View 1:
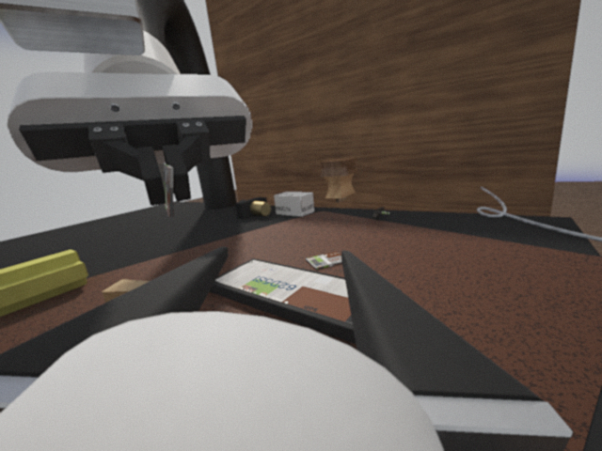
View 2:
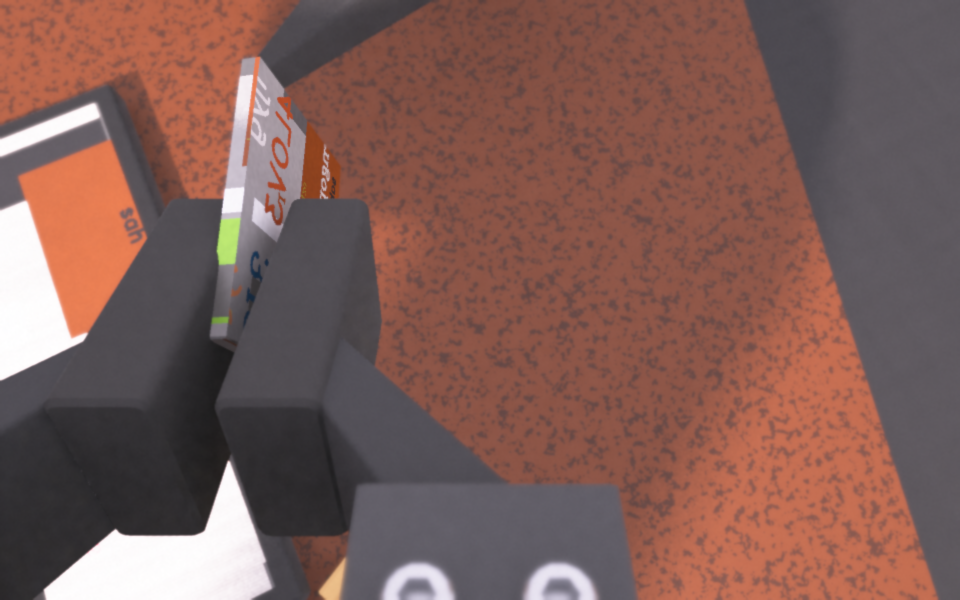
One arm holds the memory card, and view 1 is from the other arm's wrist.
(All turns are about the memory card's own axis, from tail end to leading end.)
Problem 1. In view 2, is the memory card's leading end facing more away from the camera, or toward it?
away

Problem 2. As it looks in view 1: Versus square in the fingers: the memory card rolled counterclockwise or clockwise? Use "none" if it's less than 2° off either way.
clockwise
